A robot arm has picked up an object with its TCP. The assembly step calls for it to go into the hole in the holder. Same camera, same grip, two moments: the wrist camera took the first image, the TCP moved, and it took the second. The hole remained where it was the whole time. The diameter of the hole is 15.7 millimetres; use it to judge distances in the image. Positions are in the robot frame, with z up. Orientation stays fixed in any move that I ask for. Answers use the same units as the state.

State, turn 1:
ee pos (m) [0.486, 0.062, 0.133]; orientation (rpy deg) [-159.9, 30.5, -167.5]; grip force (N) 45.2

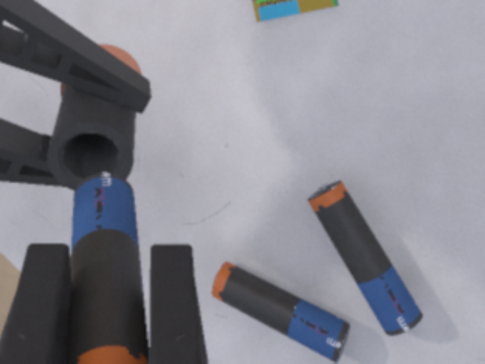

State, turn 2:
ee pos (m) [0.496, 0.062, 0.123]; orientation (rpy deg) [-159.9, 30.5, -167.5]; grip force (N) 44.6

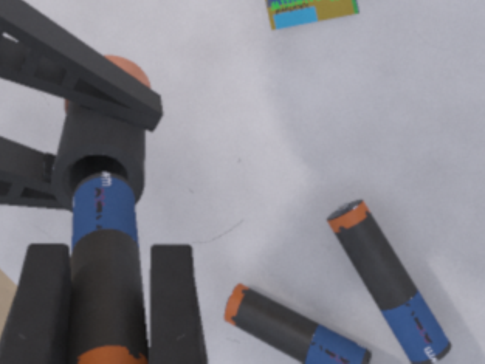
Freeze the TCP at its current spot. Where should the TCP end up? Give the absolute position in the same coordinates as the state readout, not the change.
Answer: [0.496, 0.062, 0.123]

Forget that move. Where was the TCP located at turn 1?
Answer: [0.486, 0.062, 0.133]

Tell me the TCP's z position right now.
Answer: 0.123
